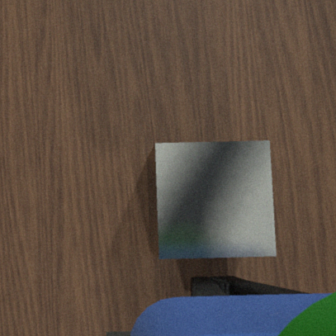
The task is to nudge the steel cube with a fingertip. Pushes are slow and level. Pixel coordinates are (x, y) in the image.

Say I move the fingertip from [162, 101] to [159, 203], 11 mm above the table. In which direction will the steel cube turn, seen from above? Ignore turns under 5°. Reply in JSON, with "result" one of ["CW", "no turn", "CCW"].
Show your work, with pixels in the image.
In the image, it goes mostly down.
The center of mass is at [203, 201]. Projected to the push's height, it's at [198, 202].
The push's line passes left of the center of mass.
Pushing down, left of the center of mass, turns it counterclockwise.
Answer: {"result": "CCW"}
